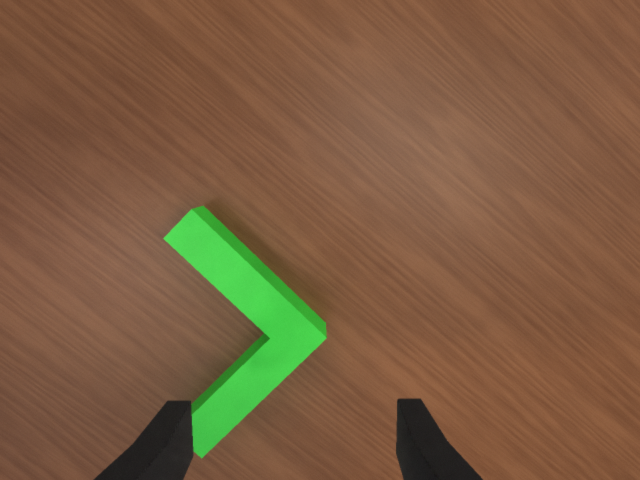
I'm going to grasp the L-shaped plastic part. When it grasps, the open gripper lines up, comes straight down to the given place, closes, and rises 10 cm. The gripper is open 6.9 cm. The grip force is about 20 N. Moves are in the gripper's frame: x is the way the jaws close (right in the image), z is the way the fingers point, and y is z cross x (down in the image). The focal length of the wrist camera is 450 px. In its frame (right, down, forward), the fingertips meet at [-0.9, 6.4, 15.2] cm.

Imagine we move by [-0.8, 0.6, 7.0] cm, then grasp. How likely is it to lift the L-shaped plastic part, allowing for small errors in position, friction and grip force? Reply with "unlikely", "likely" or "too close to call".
too close to call
